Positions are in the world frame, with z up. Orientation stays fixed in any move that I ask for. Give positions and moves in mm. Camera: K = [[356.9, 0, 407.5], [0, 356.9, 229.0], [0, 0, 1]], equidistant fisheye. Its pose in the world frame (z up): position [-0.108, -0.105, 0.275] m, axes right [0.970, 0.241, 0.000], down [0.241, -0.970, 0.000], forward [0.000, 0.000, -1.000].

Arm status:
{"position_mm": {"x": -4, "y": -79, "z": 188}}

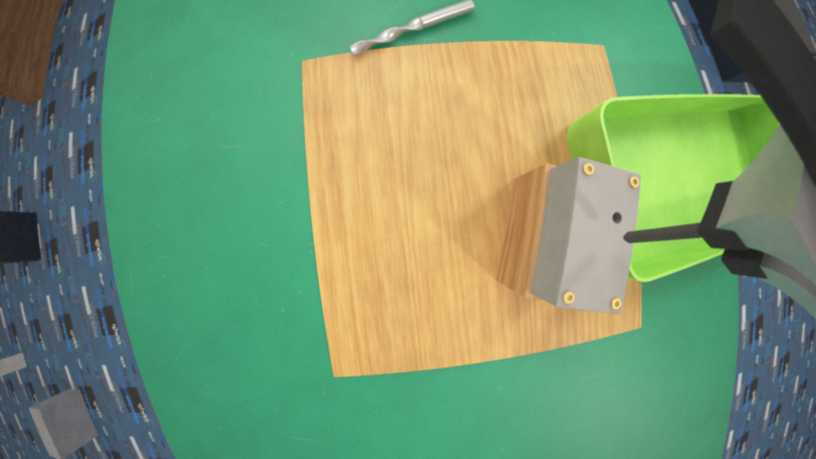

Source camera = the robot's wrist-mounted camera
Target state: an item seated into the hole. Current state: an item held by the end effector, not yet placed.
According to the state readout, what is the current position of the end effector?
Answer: {"x": -4, "y": -79, "z": 188}

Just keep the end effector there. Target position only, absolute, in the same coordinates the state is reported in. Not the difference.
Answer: {"x": -4, "y": -79, "z": 188}

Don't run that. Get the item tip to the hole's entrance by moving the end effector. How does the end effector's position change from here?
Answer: {"x": 1, "y": 11, "z": -13}
